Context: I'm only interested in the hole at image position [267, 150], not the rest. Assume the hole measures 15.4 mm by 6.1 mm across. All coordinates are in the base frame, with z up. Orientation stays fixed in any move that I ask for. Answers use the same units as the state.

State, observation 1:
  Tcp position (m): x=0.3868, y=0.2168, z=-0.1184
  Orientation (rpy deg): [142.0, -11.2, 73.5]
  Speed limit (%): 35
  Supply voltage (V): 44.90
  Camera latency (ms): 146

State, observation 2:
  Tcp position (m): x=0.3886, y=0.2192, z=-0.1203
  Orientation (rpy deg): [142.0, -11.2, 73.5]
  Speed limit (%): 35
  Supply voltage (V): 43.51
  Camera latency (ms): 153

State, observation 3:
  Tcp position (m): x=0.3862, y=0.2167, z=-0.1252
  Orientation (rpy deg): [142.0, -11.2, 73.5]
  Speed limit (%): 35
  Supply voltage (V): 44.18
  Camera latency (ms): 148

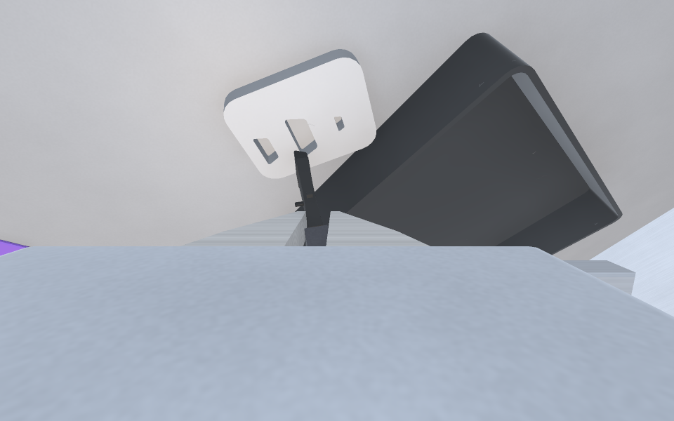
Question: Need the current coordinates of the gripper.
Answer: x=0.3862, y=0.2167, z=-0.1252
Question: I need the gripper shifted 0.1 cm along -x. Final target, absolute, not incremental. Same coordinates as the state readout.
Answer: x=0.3852, y=0.2167, z=-0.1252
